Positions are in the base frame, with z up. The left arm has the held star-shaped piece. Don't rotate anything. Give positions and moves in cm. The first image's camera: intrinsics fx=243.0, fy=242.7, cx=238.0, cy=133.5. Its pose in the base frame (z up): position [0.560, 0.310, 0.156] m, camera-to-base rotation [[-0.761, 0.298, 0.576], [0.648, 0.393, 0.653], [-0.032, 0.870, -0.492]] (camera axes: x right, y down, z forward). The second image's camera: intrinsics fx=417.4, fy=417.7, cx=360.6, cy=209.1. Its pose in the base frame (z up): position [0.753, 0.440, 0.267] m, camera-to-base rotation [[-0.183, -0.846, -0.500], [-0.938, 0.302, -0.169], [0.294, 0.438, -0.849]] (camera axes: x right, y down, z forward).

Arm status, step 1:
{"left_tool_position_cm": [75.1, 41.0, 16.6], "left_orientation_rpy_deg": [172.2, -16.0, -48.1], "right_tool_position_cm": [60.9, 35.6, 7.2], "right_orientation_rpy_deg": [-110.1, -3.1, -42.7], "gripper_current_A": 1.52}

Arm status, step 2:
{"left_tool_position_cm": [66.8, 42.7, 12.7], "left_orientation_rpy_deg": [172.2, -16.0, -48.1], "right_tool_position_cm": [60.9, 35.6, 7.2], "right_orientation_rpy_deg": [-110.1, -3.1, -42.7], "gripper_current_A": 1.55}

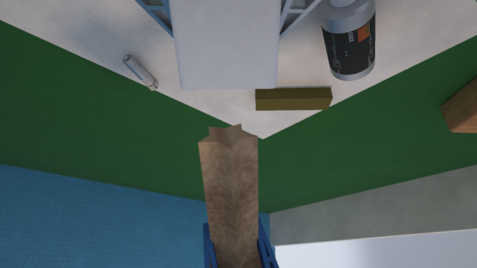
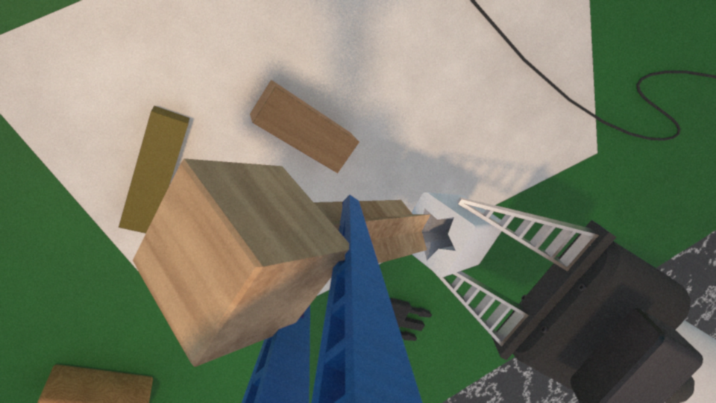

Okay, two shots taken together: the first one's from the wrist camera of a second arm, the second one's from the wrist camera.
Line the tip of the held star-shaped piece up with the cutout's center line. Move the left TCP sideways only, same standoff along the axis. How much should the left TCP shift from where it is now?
[-0.3, 0.0, 0.3]
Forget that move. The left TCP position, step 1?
[75.1, 41.0, 16.6]
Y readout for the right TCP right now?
35.6 cm
